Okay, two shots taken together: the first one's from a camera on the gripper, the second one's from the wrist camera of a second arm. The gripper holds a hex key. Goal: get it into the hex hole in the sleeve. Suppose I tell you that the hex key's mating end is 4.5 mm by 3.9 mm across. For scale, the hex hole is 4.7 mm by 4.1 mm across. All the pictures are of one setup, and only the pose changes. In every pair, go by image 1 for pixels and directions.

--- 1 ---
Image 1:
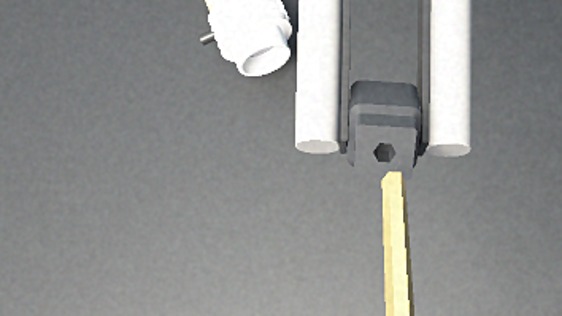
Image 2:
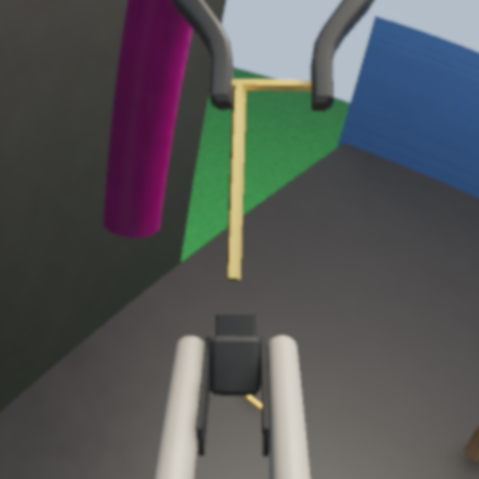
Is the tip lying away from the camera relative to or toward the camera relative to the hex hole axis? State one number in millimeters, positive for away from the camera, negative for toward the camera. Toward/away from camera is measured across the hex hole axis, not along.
1
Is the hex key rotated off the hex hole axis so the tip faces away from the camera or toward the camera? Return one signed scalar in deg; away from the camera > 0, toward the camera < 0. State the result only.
-5

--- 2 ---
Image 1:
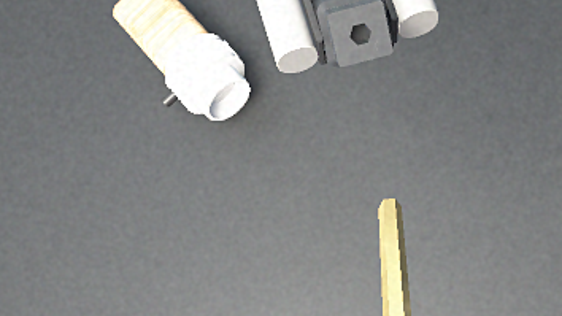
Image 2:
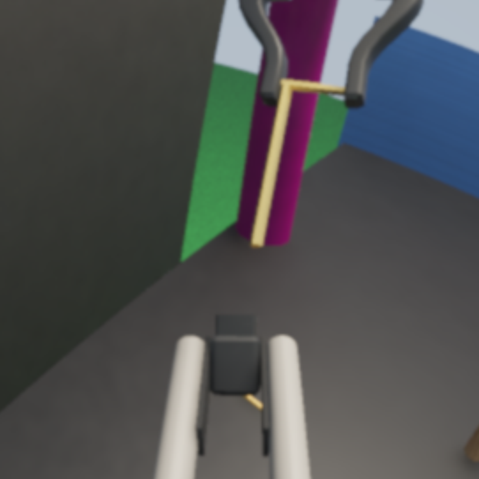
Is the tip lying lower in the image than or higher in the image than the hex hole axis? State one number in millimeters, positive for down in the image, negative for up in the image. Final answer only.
29
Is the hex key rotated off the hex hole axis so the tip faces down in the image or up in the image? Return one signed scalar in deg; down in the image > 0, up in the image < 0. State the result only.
-7

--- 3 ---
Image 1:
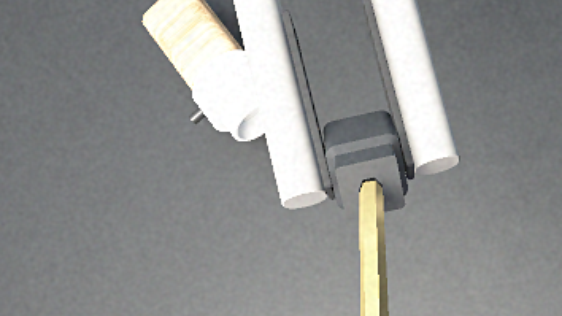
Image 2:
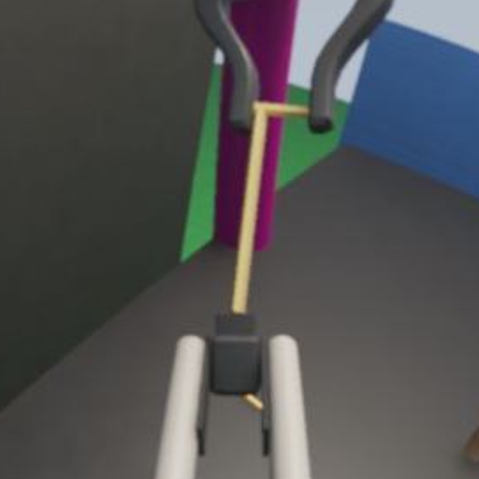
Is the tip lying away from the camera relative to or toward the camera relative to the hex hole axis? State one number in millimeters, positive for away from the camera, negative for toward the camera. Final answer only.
0
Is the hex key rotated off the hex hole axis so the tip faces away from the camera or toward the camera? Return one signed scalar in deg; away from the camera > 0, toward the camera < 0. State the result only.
-5

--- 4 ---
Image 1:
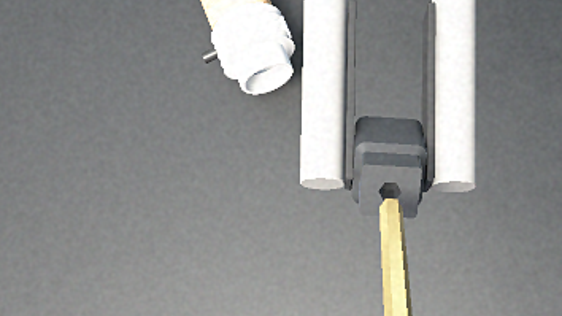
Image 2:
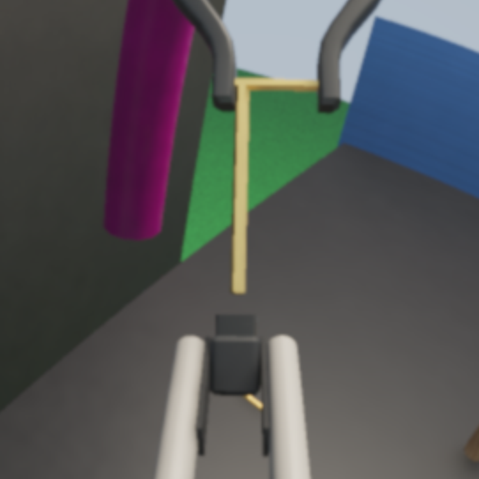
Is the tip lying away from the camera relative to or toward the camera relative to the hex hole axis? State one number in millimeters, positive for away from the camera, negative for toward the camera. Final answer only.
0
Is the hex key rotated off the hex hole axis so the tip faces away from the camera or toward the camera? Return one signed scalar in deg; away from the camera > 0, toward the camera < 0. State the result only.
0
